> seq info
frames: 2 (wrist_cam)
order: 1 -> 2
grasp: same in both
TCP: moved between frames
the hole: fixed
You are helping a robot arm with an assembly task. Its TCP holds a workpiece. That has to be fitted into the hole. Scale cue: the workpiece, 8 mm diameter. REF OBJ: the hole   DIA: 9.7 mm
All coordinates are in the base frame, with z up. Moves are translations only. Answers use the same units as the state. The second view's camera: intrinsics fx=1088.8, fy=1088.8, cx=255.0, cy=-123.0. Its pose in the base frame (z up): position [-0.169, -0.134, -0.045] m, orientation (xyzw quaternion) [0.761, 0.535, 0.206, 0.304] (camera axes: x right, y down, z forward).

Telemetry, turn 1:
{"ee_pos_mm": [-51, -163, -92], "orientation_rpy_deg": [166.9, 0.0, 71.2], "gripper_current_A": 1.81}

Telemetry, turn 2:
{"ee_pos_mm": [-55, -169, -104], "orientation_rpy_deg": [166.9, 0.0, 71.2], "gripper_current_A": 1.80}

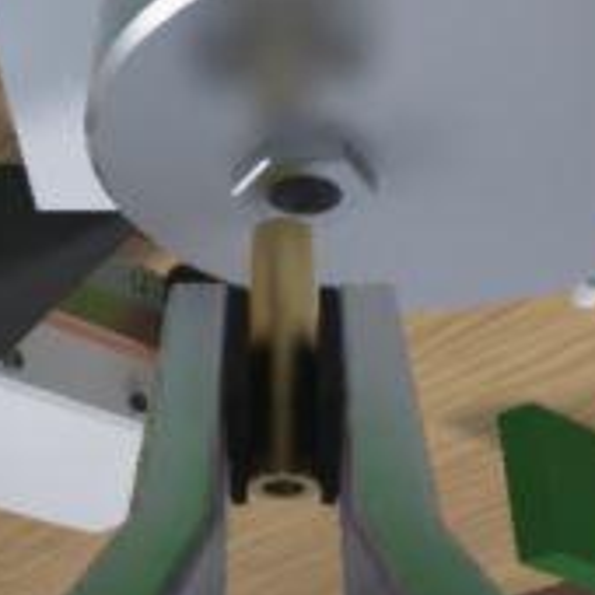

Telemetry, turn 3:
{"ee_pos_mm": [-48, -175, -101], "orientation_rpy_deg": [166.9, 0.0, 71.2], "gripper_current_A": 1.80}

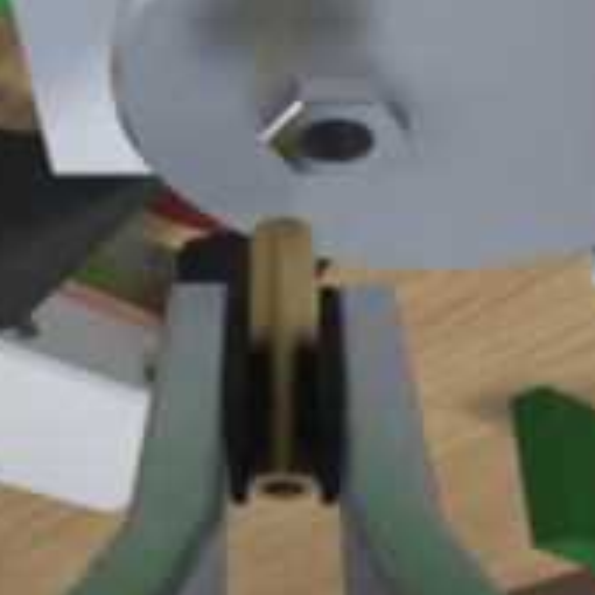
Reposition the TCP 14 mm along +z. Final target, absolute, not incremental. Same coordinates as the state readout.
[-48, -175, -87]
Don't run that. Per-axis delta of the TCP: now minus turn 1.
[3, -12, -9]
